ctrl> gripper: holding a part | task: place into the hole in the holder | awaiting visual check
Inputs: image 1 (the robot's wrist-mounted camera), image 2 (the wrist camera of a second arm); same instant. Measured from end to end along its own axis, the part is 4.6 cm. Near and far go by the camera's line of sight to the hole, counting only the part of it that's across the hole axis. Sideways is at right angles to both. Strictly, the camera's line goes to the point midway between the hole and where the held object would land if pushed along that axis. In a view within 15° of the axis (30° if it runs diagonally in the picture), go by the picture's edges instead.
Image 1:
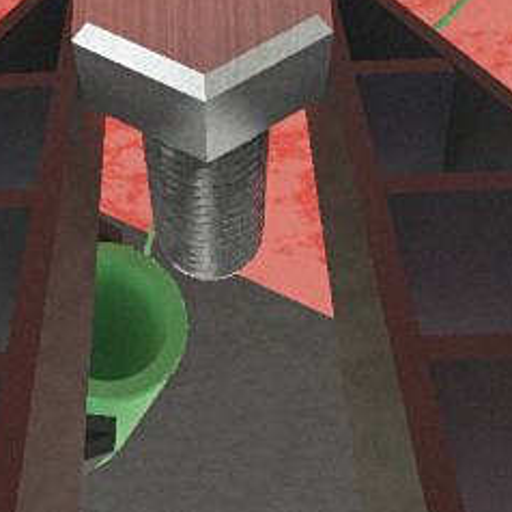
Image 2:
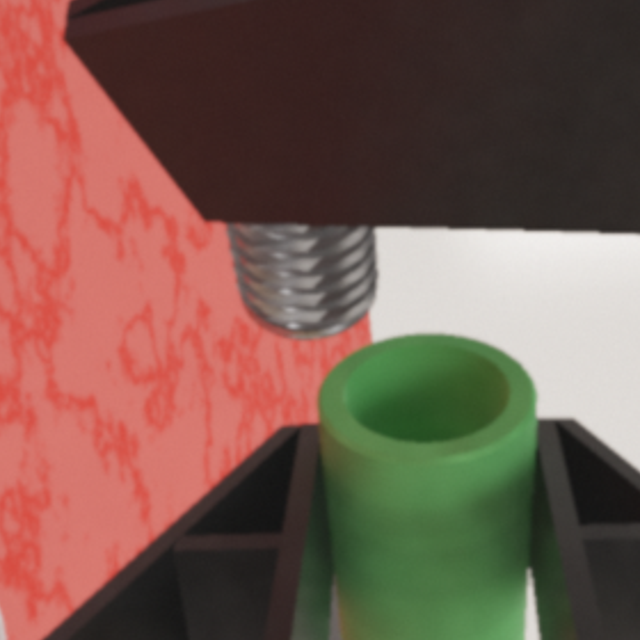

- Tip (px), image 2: (309, 290)
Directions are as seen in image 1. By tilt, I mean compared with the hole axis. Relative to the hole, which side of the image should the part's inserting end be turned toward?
Left
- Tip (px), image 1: (209, 230)
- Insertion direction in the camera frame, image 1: [-0.25, 0.53, 0.81]
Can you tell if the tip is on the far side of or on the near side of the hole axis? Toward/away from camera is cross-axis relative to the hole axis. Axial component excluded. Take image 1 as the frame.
Far side
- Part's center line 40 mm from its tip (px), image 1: (202, 17)
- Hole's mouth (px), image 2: (426, 391)
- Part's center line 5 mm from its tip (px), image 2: (304, 246)
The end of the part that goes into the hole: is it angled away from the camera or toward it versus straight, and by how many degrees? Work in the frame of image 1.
Away from the camera, 7°
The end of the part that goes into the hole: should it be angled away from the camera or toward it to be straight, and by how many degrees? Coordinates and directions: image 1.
Toward the camera, 7°
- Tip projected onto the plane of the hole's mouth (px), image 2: (312, 322)
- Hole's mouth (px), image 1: (106, 318)
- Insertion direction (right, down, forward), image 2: [0.02, 0.74, 0.67]
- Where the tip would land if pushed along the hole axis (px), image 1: (202, 242)
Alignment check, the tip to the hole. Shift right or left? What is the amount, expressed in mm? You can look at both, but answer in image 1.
Left, 5 mm
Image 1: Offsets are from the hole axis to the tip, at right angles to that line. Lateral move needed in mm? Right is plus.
-5 mm
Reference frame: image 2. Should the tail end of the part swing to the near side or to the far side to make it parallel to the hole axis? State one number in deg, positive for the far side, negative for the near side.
15
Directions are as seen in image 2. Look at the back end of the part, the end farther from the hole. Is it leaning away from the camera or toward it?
Toward it
